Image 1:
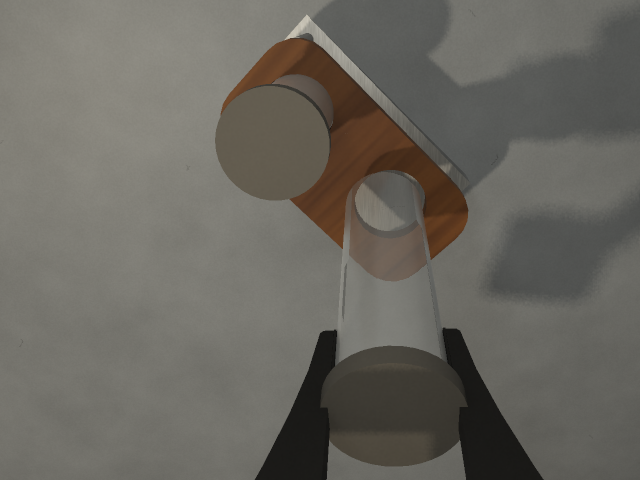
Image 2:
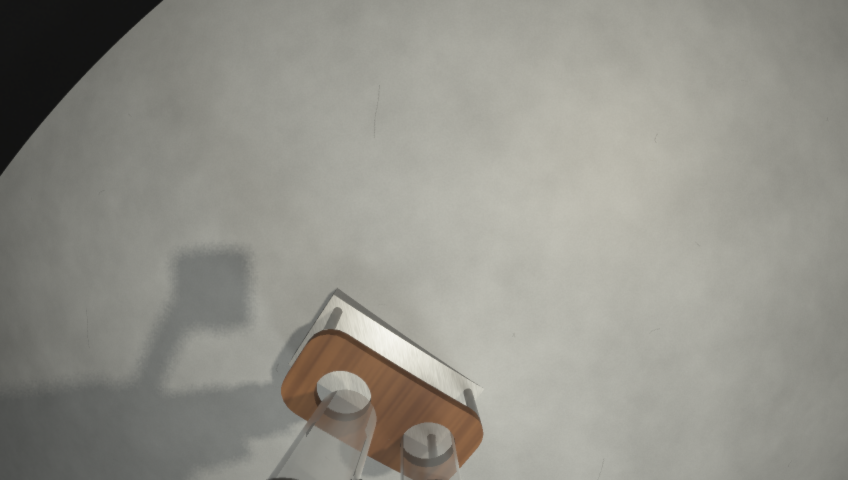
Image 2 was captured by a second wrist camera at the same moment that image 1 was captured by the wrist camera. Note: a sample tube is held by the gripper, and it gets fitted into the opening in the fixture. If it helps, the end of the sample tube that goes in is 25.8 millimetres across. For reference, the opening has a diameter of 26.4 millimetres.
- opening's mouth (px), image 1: x=390, y=204
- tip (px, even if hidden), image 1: x=383, y=205
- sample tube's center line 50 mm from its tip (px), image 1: x=387, y=291
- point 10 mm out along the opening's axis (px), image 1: x=390, y=213
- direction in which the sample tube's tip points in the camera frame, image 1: [0.06, -0.52, 0.85]
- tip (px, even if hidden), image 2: x=347, y=416
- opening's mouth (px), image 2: x=342, y=396
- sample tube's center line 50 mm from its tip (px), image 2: x=323, y=466
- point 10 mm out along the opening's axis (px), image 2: x=339, y=407
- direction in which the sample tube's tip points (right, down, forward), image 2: [0.00, 0.01, 1.00]
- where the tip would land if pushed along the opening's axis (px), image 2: x=350, y=403
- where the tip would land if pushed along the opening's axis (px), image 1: x=382, y=194
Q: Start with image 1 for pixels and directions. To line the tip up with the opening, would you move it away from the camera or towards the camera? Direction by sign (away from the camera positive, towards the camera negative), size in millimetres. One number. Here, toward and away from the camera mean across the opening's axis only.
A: +4.2
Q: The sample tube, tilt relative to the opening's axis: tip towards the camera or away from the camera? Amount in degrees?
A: towards, 10.0°
